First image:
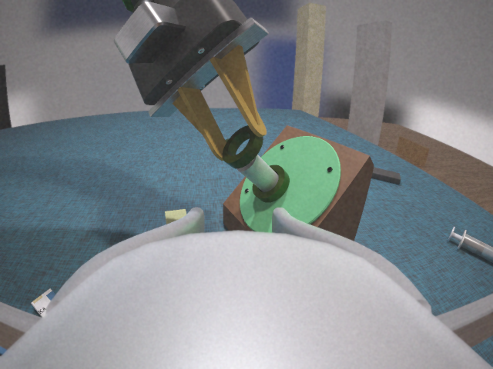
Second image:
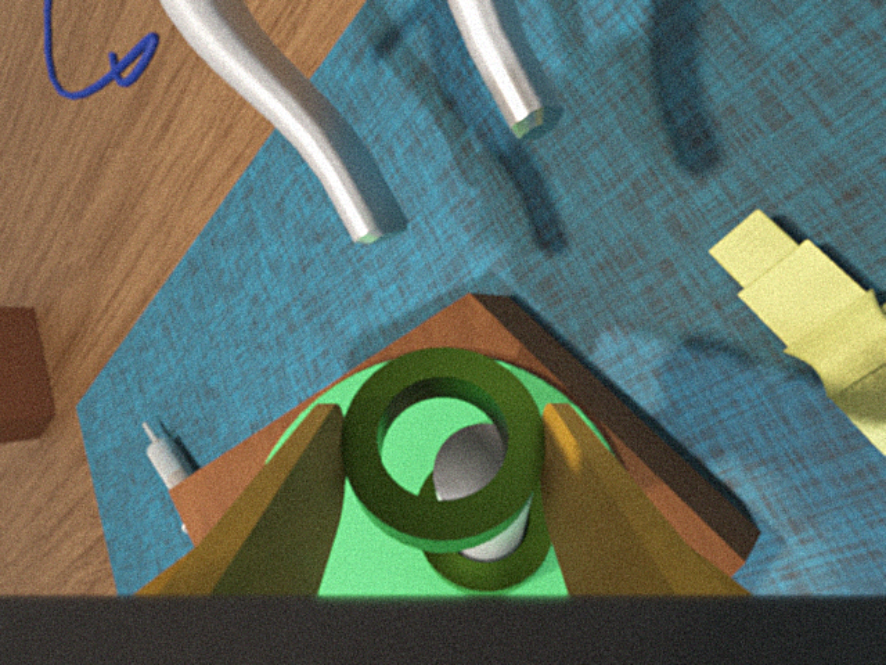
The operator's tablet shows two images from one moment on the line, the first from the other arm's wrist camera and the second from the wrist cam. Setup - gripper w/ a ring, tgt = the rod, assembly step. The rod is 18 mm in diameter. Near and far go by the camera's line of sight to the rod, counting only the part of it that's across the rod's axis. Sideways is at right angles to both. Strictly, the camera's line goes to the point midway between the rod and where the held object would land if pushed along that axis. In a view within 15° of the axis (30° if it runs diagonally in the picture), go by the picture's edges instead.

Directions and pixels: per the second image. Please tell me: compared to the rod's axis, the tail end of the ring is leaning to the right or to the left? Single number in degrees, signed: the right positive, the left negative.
4
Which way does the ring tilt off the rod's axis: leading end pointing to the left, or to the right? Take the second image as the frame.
left
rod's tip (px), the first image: (246, 160)
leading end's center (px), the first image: (245, 149)
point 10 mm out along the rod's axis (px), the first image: (237, 153)
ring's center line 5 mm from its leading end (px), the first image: (241, 145)
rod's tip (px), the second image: (484, 470)
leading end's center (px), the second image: (442, 452)
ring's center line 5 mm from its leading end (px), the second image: (442, 441)
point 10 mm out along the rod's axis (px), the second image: (484, 449)
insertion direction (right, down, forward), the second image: [0.06, 0.55, 0.83]
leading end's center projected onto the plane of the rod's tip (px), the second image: (446, 471)
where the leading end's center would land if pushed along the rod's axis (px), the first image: (253, 157)
